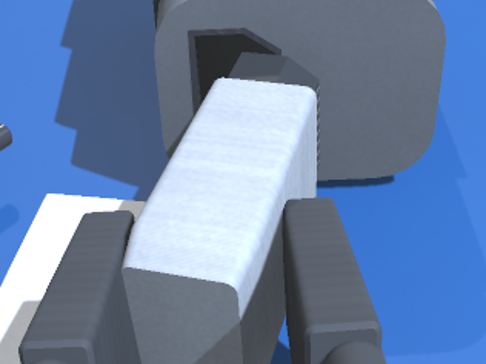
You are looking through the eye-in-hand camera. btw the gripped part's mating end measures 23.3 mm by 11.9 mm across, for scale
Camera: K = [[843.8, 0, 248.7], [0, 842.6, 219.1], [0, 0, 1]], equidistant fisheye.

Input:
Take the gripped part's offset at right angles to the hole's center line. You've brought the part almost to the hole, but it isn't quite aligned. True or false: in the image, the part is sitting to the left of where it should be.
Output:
False
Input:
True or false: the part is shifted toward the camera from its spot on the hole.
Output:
False
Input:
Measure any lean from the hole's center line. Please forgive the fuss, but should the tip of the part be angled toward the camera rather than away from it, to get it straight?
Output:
Yes
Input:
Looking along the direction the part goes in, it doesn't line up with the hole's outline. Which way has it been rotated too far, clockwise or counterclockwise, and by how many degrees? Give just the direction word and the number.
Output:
counterclockwise 2
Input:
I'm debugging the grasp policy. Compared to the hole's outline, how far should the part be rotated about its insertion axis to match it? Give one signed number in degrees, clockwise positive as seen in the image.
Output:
2°
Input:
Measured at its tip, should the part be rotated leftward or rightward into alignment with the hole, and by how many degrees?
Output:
Leftward, 18°
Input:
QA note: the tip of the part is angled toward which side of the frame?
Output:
Right
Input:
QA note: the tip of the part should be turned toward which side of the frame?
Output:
Left
